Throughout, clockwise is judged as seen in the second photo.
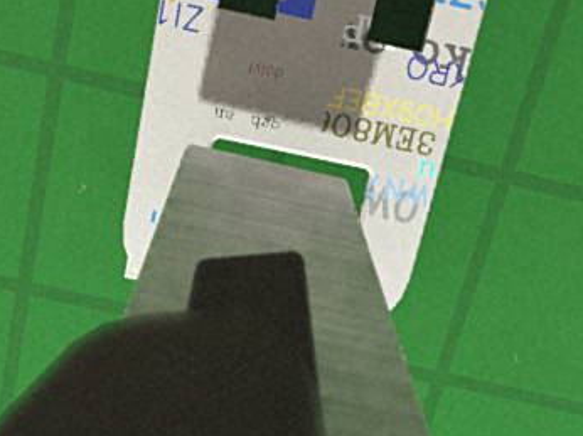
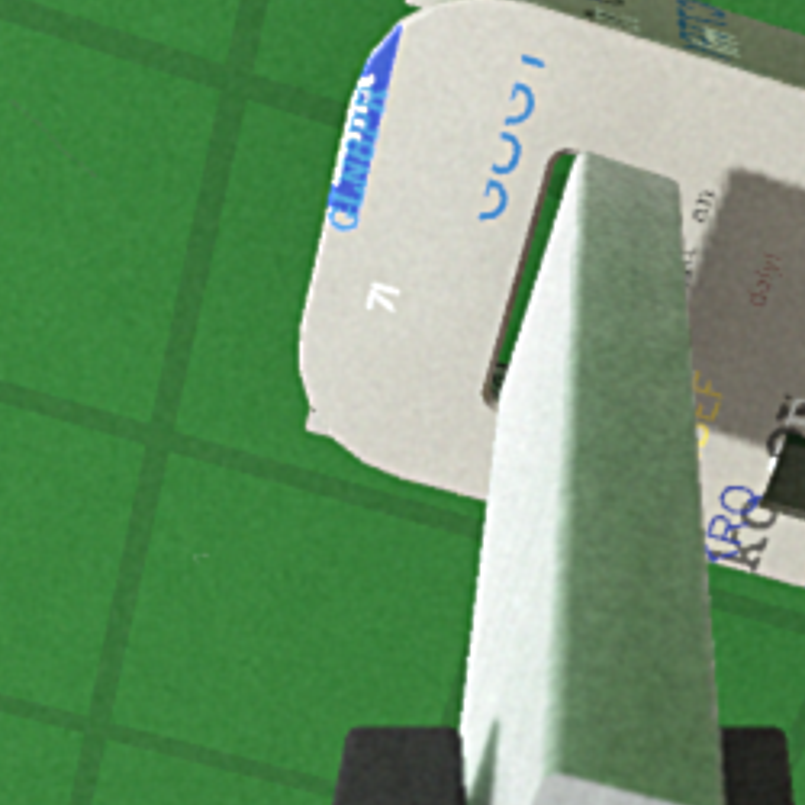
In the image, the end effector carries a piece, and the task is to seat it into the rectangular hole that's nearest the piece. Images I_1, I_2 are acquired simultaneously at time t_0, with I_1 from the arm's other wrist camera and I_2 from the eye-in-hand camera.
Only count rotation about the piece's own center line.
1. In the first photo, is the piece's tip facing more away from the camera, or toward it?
Away
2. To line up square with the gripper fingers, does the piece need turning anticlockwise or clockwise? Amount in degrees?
18° anticlockwise
